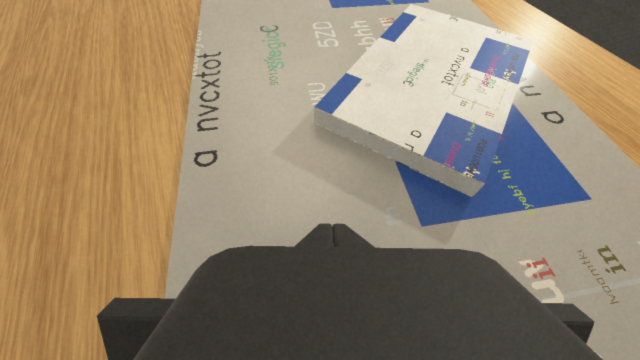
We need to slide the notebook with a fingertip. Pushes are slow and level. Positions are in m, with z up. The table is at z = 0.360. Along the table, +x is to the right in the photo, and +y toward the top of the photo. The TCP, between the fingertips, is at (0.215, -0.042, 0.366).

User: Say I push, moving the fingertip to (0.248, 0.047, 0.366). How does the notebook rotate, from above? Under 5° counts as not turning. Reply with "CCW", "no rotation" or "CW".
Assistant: CW

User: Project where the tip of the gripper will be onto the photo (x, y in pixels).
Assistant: (383, 90)

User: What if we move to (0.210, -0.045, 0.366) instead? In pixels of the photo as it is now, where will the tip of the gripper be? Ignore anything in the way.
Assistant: (320, 237)

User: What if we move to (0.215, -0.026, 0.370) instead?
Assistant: (331, 191)

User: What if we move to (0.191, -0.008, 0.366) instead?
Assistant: (281, 162)

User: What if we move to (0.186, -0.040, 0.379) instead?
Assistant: (258, 209)

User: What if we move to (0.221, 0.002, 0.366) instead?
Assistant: (341, 147)

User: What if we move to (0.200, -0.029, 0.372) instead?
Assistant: (296, 195)

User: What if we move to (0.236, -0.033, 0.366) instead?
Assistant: (381, 211)
